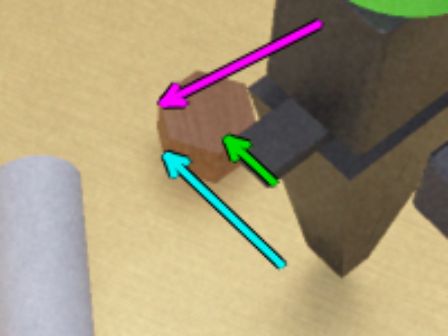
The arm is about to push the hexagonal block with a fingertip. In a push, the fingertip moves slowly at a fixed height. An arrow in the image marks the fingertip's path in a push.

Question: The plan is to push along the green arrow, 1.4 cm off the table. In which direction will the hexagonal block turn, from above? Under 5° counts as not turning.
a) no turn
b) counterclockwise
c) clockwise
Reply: a
